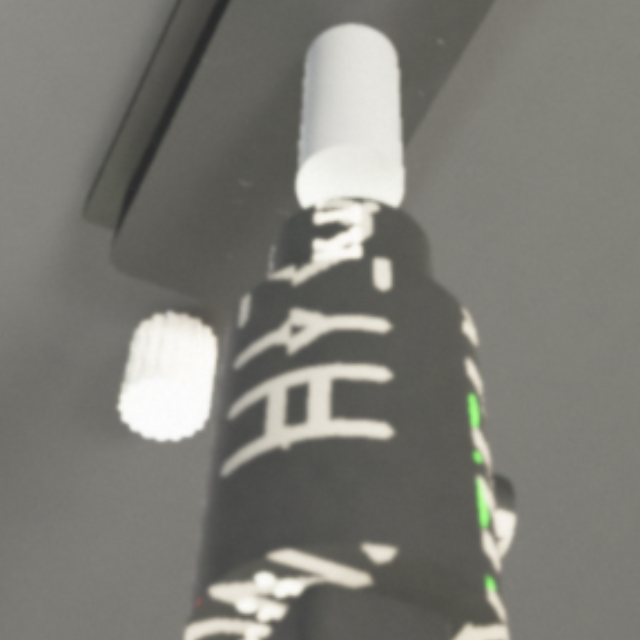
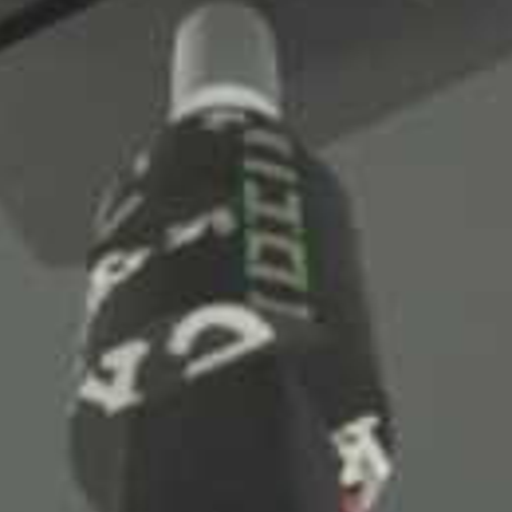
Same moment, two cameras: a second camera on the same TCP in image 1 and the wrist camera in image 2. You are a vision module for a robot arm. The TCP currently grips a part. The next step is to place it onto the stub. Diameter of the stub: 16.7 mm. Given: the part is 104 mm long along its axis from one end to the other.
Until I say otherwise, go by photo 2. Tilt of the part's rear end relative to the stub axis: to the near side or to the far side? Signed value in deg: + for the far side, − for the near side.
0.0
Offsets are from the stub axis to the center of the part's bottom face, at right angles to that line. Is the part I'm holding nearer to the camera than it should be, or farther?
It's nearer than it should be.
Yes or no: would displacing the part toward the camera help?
No
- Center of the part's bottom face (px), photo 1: (351, 258)
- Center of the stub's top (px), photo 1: (350, 187)
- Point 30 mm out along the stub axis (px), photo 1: (348, 322)
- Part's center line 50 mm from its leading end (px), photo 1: (347, 554)
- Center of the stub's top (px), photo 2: (226, 135)
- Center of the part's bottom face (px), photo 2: (226, 180)
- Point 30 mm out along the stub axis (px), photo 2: (227, 231)
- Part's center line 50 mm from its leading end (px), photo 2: (230, 381)
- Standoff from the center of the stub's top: 16 mm
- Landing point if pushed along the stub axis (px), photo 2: (226, 132)
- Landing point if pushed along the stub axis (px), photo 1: (352, 190)
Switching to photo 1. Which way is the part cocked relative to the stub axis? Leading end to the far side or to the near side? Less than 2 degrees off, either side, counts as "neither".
neither
